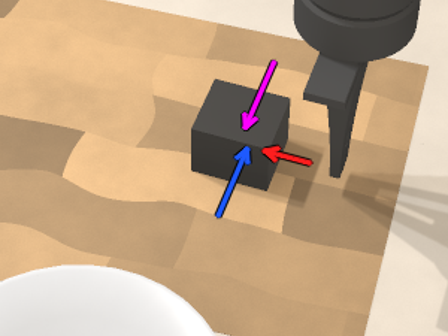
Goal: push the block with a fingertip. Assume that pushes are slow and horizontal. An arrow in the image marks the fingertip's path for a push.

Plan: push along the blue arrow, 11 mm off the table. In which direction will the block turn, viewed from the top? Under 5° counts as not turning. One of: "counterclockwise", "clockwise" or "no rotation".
counterclockwise
